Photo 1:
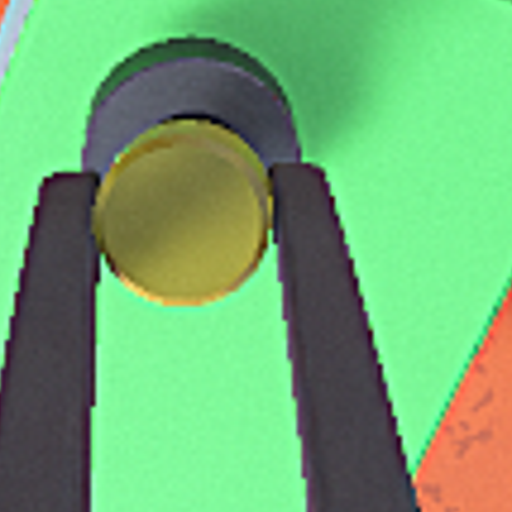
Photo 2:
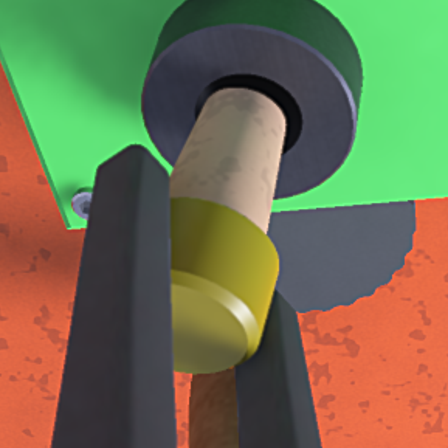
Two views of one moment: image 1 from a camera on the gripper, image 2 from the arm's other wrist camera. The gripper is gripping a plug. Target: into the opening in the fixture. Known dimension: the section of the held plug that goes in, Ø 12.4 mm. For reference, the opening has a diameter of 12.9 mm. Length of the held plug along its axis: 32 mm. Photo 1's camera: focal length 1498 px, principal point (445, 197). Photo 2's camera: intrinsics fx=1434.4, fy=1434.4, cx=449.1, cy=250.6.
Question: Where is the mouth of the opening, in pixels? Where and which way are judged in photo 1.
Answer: (192, 163)
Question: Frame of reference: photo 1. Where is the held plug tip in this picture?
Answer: (199, 167)
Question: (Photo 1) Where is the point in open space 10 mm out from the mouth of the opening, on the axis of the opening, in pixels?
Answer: (194, 193)
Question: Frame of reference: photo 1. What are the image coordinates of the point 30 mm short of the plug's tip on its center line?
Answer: (183, 220)
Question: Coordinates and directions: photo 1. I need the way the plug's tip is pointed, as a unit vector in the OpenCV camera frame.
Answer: [-0.11, -0.19, 0.98]
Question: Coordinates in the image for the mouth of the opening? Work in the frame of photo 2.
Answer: (248, 118)
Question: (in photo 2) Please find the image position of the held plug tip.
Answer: (244, 118)
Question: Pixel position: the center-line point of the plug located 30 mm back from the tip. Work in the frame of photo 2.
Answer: (180, 316)
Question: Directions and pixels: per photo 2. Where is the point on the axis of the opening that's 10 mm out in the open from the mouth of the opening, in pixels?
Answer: (237, 169)
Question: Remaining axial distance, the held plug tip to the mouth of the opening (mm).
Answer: 1.0 mm
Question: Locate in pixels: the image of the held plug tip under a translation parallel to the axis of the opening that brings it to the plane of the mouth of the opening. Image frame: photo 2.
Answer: (245, 113)
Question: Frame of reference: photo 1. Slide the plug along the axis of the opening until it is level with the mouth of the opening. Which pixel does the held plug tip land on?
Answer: (199, 164)
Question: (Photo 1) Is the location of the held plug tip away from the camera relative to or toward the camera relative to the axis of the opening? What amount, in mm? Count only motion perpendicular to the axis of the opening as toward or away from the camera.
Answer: Away, 0.1 mm
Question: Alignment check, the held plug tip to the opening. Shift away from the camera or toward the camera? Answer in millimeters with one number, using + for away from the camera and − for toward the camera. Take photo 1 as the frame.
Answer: -0.1
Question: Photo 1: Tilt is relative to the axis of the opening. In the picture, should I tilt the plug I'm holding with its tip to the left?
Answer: Yes
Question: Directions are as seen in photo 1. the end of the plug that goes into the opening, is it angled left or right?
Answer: right
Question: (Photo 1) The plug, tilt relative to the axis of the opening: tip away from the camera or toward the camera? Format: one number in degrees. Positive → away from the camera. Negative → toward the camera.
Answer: 10
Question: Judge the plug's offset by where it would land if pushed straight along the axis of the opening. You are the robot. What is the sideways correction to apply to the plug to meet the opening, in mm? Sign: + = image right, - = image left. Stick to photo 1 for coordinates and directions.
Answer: -0.7 mm
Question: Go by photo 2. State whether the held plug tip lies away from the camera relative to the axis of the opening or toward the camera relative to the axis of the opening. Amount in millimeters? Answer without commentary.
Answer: Toward, 0.6 mm
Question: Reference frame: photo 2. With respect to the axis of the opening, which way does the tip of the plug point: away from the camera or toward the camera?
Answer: Toward
